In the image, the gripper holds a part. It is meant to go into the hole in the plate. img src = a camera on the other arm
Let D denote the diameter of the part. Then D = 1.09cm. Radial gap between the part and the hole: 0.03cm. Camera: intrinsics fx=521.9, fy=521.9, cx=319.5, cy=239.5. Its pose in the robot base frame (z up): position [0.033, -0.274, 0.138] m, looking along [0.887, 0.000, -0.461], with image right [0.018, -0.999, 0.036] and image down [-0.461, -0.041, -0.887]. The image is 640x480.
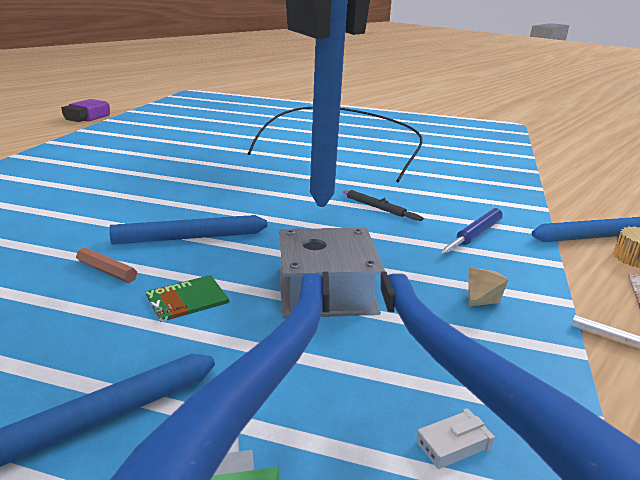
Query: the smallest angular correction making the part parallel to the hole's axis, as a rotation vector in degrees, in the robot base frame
[-1, 5, 0]
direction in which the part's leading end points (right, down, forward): [-0.04, 0.84, 0.54]
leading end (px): (321, 204)
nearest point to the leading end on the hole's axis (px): (316, 200)
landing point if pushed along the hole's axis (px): (319, 249)
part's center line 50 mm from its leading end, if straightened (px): (326, 89)
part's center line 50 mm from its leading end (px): (327, 92)
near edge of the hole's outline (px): (314, 250)
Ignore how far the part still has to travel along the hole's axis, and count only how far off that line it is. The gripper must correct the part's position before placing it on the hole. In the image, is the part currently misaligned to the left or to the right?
To the right
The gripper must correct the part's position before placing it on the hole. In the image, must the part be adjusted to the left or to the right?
To the left
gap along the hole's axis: 22.4 mm
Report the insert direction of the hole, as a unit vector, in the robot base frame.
[0.00, 0.00, -1.00]
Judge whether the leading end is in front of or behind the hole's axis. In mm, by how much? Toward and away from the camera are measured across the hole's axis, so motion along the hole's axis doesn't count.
in front, 4.7 mm
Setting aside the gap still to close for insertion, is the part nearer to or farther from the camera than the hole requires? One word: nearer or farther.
nearer
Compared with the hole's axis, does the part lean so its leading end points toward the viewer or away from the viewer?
away
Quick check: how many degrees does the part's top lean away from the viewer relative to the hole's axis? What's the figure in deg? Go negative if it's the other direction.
-5.1
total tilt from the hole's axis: 5.1°
